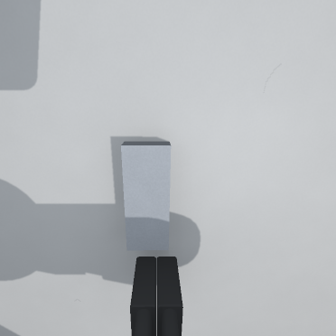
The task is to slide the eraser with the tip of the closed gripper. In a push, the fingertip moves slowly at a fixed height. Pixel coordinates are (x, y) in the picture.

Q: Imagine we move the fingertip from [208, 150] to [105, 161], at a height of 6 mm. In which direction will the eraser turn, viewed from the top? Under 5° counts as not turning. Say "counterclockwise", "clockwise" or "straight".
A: counterclockwise
